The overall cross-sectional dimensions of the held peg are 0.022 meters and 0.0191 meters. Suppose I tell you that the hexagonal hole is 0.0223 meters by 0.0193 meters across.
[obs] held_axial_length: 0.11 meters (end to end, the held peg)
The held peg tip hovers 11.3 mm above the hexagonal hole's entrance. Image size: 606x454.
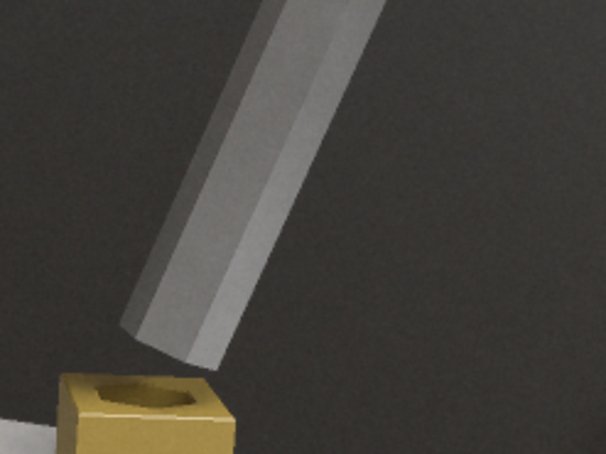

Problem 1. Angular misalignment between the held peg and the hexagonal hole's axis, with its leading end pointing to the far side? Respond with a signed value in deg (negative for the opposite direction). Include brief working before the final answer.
If it were straight, the held peg would be seen about 78° from end-on
It's seen about 83° from end-on
Its tail end leans 83 - 78 = 5° to the far side, so its leading end points to the near side
=> -5

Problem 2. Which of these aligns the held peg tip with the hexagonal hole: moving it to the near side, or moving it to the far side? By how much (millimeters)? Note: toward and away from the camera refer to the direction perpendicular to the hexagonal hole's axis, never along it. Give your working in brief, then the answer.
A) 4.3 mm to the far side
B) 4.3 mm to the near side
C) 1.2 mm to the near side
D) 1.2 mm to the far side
Leading end at (167, 347), hexagonal hole at (145, 394)
Gap along the axis ≈ 11.3 mm
Pushed straight in, it lands at (163, 401)
Its miss has a component of 5.0 px to the near side
Scale that way ≈ 1.15 px/mm
Offset = 5.0 / 1.15 = 4.3 mm
=> A

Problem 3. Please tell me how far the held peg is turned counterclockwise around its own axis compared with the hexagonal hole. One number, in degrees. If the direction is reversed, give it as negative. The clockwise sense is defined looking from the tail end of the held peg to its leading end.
10

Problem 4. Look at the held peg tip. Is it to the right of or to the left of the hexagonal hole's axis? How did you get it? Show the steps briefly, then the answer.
Leading end at (167, 347), hexagonal hole at (145, 394)
Gap along the axis ≈ 11.3 mm
Pushed straight in, it lands at (163, 401)
Its miss has a component of 19.0 px right
Scale that way ≈ 4.85 px/mm
Offset = 19.0 / 4.85 = 3.9 mm
=> right

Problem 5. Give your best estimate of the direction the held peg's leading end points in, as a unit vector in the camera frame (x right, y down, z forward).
[-0.42, 0.89, 0.18]

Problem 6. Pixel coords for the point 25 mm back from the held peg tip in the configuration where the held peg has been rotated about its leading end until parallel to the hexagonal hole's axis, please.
(176, 224)

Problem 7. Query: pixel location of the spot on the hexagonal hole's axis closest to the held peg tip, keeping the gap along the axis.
(148, 341)
